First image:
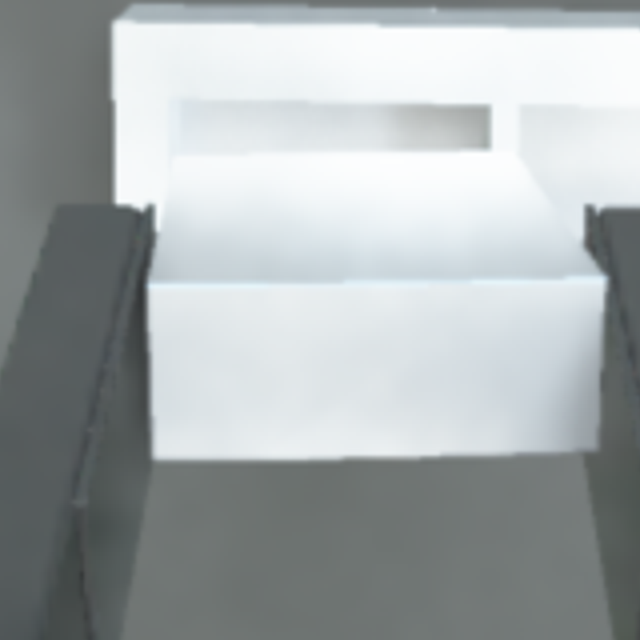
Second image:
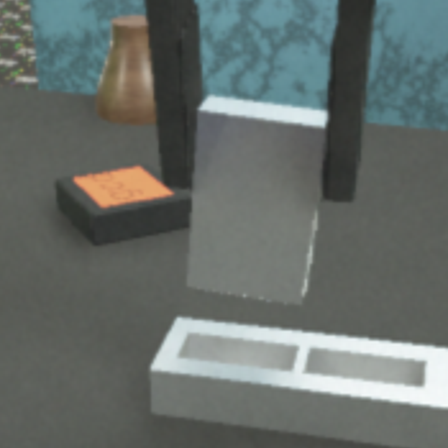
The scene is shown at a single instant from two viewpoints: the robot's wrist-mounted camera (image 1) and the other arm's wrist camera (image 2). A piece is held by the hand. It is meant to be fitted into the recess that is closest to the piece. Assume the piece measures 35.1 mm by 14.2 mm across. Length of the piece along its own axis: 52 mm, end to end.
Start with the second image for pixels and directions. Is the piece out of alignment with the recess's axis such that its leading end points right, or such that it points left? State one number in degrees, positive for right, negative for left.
-4
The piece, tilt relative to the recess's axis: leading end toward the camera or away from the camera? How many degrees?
0°
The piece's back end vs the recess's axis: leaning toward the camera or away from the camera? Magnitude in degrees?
0°
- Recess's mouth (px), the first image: (328, 172)
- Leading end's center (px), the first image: (344, 220)
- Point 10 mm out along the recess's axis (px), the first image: (326, 191)
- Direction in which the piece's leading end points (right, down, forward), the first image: [-0.04, -0.11, 0.99]
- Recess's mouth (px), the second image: (238, 351)
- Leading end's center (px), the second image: (247, 286)
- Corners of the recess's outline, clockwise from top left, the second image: (188, 332), (300, 345), (292, 372), (175, 357)
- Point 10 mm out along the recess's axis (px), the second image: (239, 324)
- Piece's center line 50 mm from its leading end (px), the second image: (265, 120)
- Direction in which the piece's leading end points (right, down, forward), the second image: [-0.07, 0.80, 0.60]
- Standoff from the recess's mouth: 23.4 mm
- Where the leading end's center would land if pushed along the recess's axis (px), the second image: (245, 352)
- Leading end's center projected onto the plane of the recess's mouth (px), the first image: (347, 172)
